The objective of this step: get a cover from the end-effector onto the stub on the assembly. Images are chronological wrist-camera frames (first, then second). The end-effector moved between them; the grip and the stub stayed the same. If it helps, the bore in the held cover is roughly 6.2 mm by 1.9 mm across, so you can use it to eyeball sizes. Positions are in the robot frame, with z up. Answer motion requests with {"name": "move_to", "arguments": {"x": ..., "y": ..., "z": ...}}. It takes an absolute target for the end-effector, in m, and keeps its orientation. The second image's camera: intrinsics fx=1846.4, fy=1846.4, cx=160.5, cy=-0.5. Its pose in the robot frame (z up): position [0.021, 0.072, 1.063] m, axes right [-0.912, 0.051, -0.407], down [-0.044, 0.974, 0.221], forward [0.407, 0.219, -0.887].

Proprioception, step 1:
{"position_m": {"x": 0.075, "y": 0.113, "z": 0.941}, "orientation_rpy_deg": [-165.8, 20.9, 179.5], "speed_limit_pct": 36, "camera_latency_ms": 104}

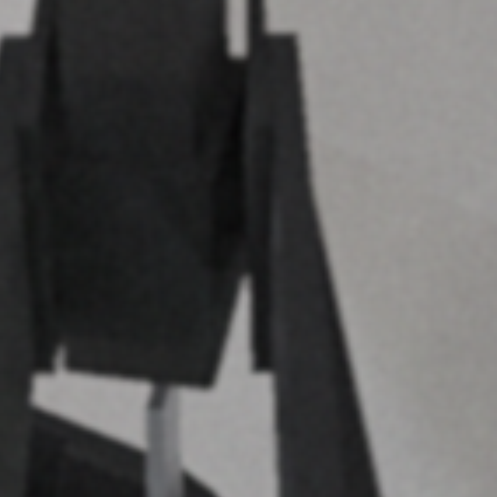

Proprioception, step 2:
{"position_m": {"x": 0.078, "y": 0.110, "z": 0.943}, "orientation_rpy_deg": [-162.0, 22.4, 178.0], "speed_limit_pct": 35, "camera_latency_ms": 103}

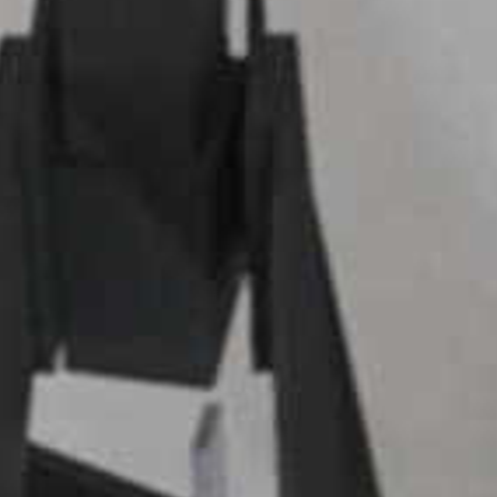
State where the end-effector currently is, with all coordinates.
{"x": 0.078, "y": 0.110, "z": 0.943}
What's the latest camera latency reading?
103 ms
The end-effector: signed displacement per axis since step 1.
{"x": 0.003, "y": -0.003, "z": 0.002}
